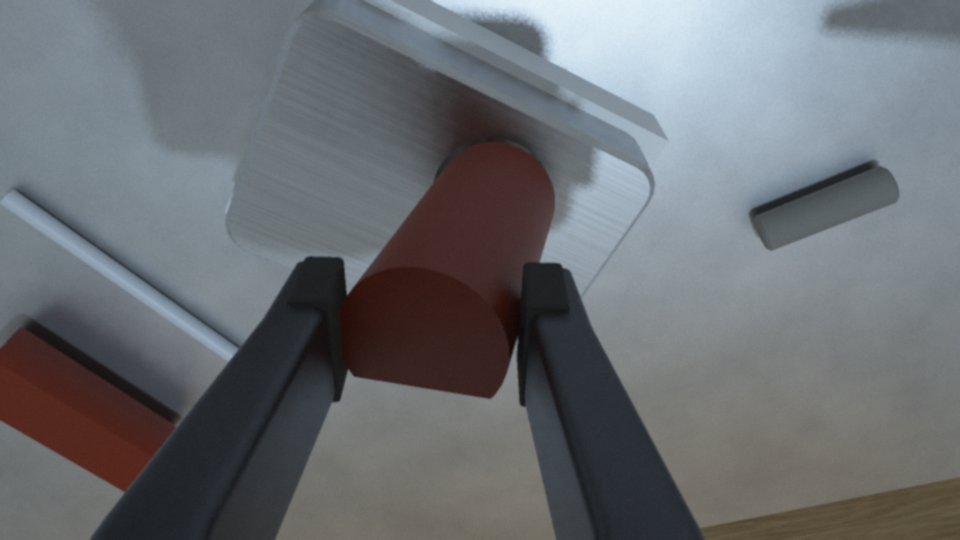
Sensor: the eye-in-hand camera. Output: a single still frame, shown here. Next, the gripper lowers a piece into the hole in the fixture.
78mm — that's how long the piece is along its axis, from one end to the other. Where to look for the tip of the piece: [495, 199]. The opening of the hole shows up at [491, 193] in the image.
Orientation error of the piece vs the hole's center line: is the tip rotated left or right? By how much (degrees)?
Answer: right, 11°

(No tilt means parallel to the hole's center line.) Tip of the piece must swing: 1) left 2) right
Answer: 1

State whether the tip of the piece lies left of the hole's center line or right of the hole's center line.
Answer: right

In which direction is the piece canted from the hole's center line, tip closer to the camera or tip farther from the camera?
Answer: farther

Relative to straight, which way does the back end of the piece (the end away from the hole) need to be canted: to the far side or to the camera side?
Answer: Far side

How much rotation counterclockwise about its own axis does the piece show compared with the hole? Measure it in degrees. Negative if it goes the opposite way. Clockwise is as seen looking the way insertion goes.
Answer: 25

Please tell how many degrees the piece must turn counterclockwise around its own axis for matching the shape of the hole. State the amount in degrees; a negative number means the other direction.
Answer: -25
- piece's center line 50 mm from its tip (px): [454, 280]
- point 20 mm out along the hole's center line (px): [492, 226]
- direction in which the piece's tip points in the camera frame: [0.20, -0.45, 0.87]
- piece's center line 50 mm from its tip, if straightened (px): [499, 299]
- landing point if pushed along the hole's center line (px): [495, 192]
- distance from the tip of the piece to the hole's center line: 1.3 mm
